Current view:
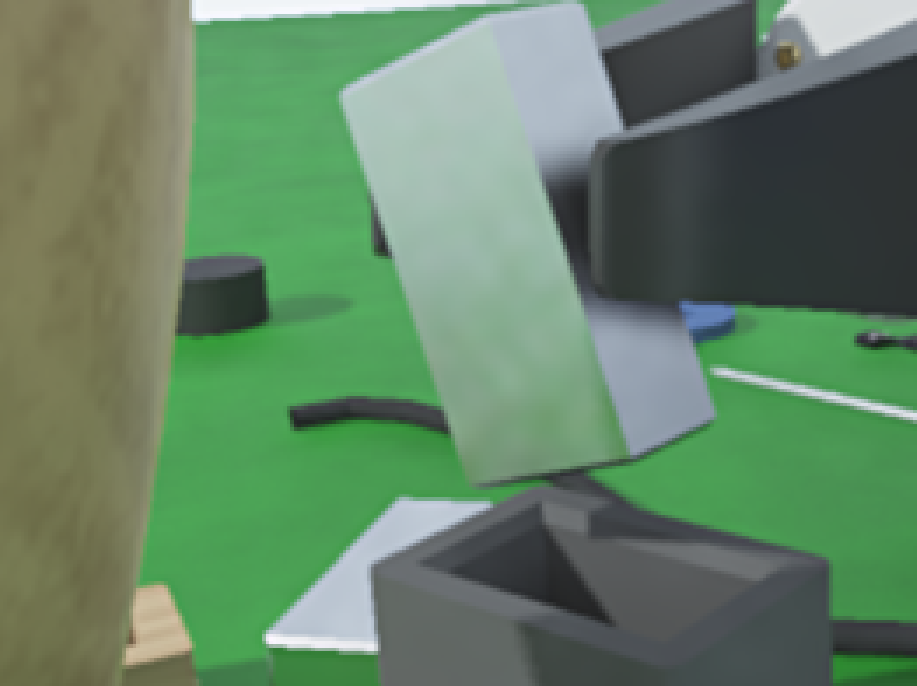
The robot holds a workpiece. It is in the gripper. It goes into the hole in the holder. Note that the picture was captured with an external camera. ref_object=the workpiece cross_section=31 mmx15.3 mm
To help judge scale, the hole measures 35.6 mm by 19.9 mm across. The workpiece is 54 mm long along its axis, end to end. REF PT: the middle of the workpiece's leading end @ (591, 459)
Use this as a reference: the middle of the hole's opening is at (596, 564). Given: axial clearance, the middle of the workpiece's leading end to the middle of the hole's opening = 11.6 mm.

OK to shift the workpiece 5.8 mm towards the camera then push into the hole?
Not yet. Tilt the workpiece's top 14 deg right and 13 deg towards the camera, pivoting on its tip. Turn it 4 deg counterclockwise, as seen from its top. Then make that move, and slide it straight in.
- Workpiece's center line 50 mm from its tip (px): (466, 75)
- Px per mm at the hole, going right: 8.1
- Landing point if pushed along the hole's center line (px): (597, 544)
